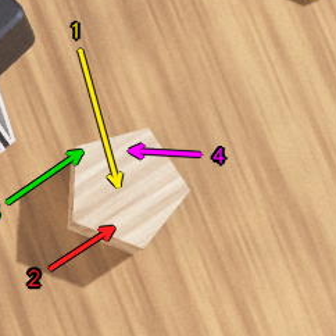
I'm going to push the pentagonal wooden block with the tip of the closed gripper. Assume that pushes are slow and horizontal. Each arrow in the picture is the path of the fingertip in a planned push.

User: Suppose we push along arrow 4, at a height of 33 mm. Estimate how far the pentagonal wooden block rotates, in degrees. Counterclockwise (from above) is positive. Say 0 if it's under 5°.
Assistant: 36
